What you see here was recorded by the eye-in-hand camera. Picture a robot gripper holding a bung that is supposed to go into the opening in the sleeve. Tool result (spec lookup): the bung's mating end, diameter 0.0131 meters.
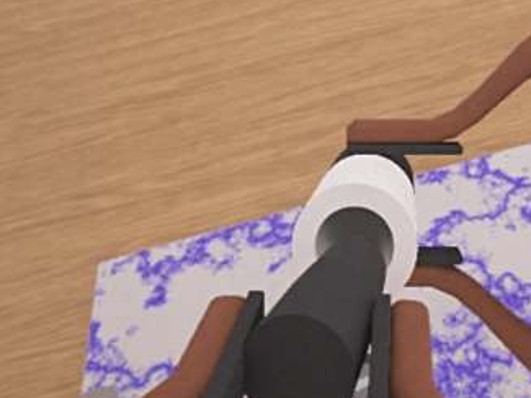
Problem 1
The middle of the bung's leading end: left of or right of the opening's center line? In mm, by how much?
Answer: 0.9 mm right

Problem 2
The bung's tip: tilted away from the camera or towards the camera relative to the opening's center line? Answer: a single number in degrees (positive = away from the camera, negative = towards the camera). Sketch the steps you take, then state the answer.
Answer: Tip at [354, 269]
30 mm back along its center line: [302, 363]
If it were straight, that would be at [335, 348]
The difference has a component of 25.1 px away from the camera
At about 8.58 px/mm, that's 25.1 / 8.58 = 2.9 mm
Its rear end leans asin(2.9 / 30) = 6° that way, so its tip points towards the camera
Answer: -6

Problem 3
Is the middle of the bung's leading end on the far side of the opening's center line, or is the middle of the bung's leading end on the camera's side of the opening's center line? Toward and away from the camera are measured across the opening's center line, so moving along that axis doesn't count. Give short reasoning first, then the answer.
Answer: Tip at [354, 269], opening at [354, 246]
Gap along the axis ≈ 5.0 mm
Pushed straight in, it lands at [356, 260]
Its miss has a component of 13.2 px away from the camera
Scale that way ≈ 6.05 px/mm
Offset = 13.2 / 6.05 = 2.2 mm
Answer: Far side

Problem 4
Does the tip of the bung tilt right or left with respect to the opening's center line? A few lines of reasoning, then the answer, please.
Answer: Tip at [354, 269]
30 mm back along its center line: [302, 363]
If it were straight, that would be at [335, 348]
The difference has a component of 28.5 px left
At about 8.51 px/mm, that's 28.5 / 8.51 = 3.3 mm
Its rear end leans asin(3.3 / 30) = 6° that way, so its tip points right
Answer: Right
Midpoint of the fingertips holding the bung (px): [320, 313]
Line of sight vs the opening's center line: 16 degrees
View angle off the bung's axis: 24 degrees
